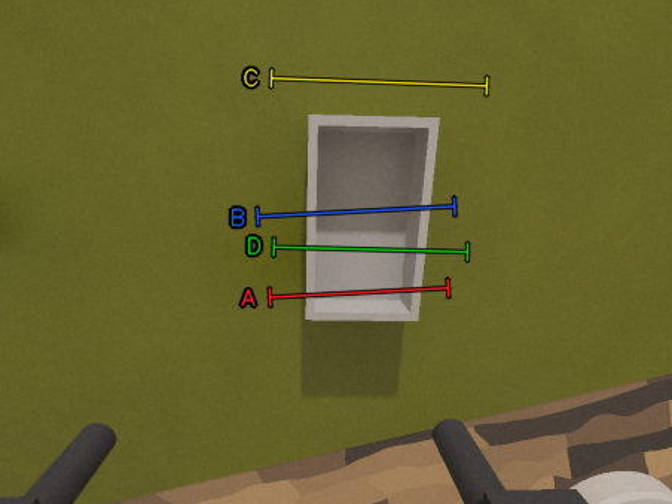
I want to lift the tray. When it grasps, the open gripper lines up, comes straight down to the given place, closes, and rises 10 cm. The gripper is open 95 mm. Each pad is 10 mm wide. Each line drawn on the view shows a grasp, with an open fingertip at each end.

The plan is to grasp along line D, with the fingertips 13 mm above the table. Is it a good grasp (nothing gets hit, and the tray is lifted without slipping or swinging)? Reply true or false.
true
